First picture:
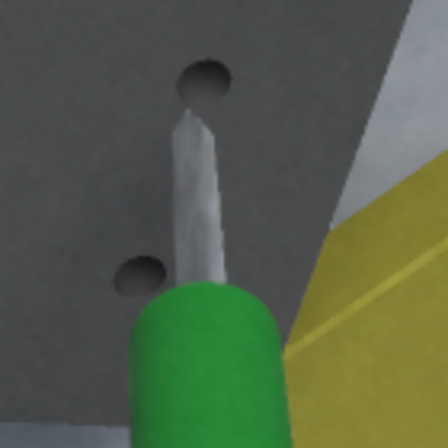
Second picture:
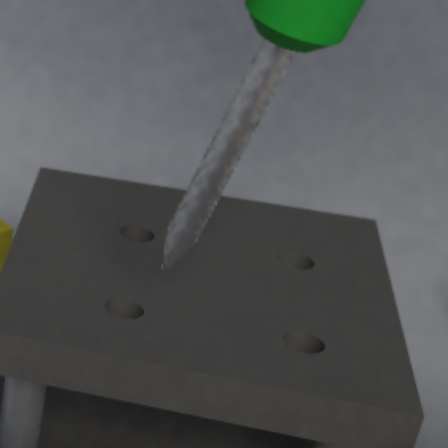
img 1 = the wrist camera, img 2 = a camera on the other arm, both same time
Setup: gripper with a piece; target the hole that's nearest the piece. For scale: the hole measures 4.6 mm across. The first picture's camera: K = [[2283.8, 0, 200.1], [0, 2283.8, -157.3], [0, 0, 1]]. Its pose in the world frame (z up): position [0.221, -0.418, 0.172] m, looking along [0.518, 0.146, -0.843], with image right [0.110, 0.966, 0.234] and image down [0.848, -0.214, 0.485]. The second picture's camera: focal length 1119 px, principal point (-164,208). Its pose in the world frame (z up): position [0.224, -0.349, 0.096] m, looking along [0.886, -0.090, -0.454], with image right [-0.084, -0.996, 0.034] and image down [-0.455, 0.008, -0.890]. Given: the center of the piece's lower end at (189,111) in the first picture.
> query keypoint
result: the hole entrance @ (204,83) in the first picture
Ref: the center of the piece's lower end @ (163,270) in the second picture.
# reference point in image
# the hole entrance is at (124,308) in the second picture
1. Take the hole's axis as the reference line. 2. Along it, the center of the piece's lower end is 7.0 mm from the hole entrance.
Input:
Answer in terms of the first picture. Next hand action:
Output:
Swing the piece's back end 8° right and 12° away from the camera, pivoting on its leading end. Shift the piece 1.9 mm right and 3.4 mm away from the camera. Then slide it straight in.
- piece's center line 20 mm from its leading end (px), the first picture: (198,248)
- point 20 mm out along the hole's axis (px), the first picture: (268,239)
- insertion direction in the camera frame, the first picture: [-0.23, -0.48, 0.84]
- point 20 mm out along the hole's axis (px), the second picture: (151,153)
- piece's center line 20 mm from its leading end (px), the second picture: (240,122)
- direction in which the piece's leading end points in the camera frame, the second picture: [-0.23, 0.79, 0.57]
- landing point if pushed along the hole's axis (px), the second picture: (153,322)
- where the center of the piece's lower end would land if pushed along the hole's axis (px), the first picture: (169,60)
